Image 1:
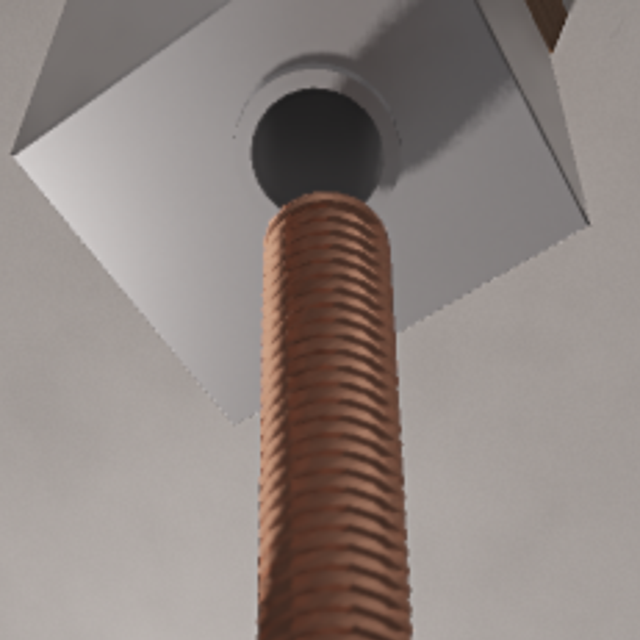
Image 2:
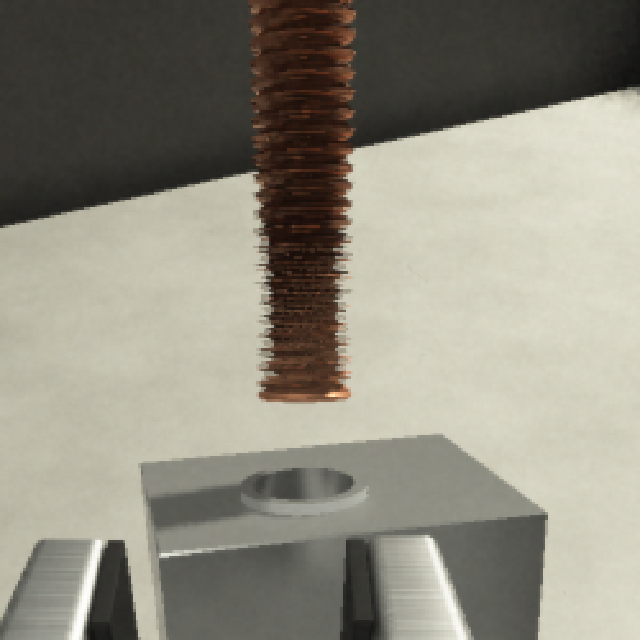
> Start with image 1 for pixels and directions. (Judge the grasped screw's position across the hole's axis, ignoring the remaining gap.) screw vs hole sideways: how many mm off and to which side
2 mm, right
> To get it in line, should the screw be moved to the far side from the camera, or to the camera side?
To the camera side, 5 mm.
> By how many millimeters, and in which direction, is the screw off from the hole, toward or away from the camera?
5 mm away from the camera
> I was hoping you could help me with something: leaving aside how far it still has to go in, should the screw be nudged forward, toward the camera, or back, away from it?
forward
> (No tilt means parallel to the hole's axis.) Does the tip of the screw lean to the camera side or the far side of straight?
It leans to the camera side, by 8°.
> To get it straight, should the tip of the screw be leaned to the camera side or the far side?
Lean it 8° to the far side.
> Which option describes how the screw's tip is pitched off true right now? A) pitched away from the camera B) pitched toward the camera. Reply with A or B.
B
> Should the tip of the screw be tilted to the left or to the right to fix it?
The tip should be tilted to the right.
